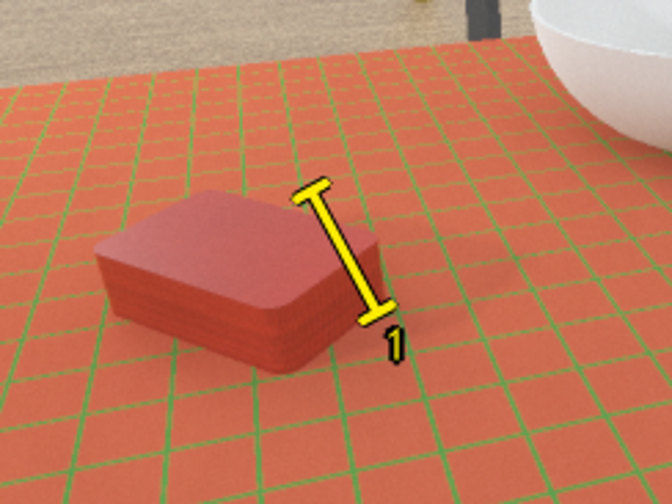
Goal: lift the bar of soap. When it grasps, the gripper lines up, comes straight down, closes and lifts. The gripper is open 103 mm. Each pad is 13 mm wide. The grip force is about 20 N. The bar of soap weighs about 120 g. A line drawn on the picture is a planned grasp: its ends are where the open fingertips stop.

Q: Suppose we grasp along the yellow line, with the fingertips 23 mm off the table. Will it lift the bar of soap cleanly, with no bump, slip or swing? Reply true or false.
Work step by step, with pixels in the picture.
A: Open fingertips: (311, 191) and (377, 312)
Way in: clear.
The fingers overlap it by 4 mm from their tips.
They meet a corner or a slope.
That's too steep for friction to hold.
Answer: false
